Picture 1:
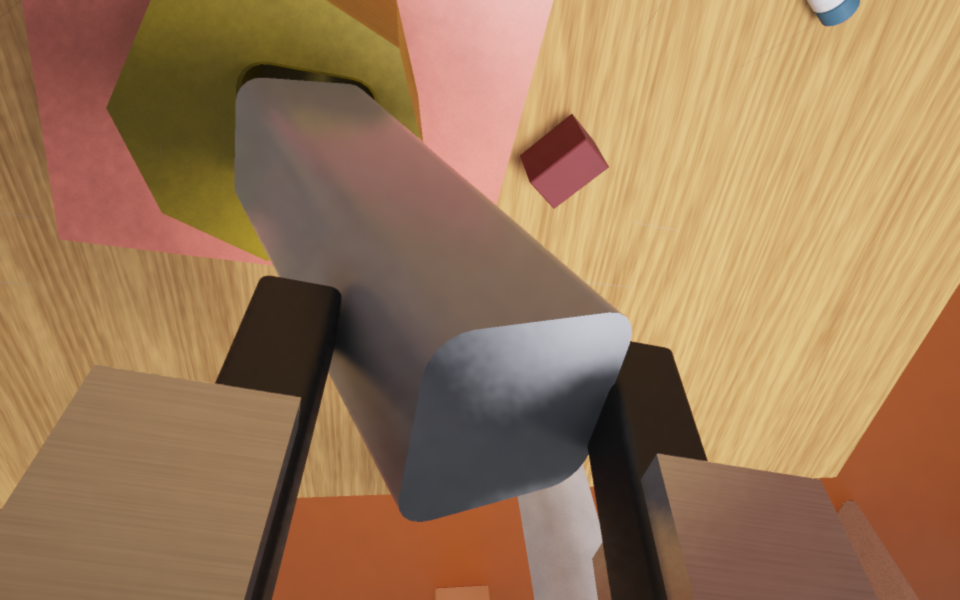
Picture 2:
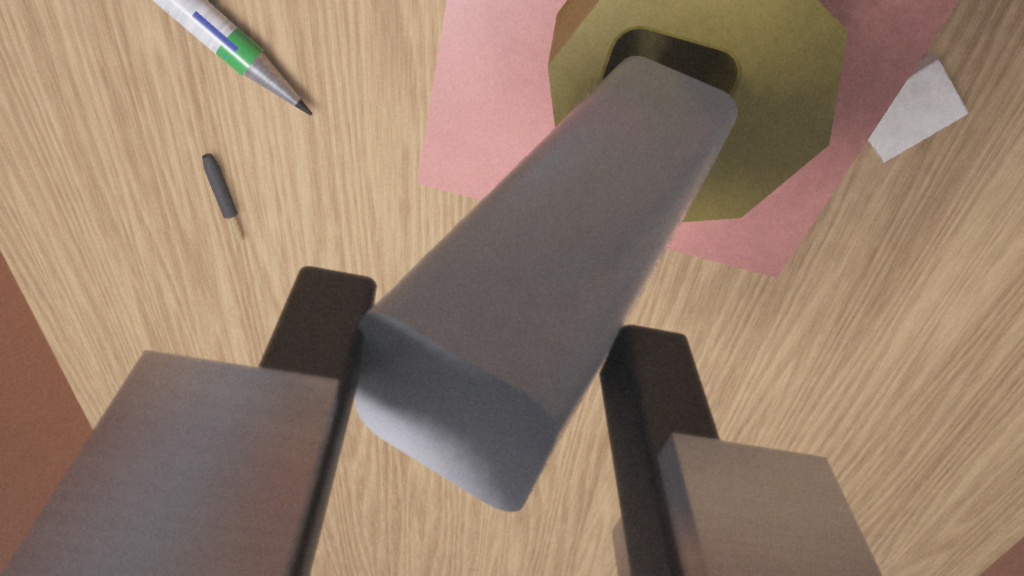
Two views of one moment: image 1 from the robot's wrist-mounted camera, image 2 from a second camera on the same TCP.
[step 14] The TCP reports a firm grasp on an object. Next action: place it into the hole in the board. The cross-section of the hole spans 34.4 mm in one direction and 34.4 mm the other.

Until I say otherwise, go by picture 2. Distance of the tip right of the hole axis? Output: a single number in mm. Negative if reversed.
-1.4
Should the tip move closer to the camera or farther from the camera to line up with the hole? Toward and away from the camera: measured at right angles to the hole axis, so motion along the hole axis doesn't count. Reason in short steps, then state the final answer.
Picture 2: tip at [659, 130], hole at [659, 102]
Picture 1: tip at [302, 146], hole at [306, 136]
Let g be the gap along the axis, d the offset away from picture 2's camera, and s the offset to the right in picture 2
s ≈ -1.4 mm
In picture 2 it looks 7.0 mm out along the axis: 0.39 g + 0.92 d + 0.01 s = 7.0
In picture 1 it looks 2.7 mm out along the axis: 0.42 g - 0.72 d + 0.55 s = 2.7
Solving: g = 12.4 mm, d = 2.4 mm
Answer: Closer
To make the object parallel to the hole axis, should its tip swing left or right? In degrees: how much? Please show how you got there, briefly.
Tip at [659, 130]
50 mm back along its center line: [587, 227]
If it were straight, that would be at [677, 235]
The difference has a component of 87.1 px left
At about 4.88 px/mm, that's 87.1 / 4.88 = 17.8 mm
Its rear end leans asin(17.8 / 50) = 21° that way, so its tip points right
Answer: Left, 21°
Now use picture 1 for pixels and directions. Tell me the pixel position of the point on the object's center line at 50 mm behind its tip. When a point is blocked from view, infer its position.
[372, 235]
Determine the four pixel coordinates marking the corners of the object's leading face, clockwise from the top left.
[236, 75], [371, 85], [357, 205], [233, 207]
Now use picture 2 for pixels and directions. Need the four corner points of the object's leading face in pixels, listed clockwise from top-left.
[623, 48], [746, 100], [691, 205], [586, 155]
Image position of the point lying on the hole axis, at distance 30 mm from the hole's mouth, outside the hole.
[669, 152]
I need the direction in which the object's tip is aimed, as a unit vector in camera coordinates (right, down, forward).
[0.47, -0.58, 0.67]
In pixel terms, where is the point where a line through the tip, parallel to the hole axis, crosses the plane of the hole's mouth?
[656, 111]
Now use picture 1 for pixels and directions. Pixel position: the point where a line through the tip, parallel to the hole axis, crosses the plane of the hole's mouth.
[307, 126]
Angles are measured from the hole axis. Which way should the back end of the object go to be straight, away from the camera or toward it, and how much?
Away from the camera, 9 degrees.
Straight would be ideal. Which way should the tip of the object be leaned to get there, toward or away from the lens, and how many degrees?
Toward the lens, 9°
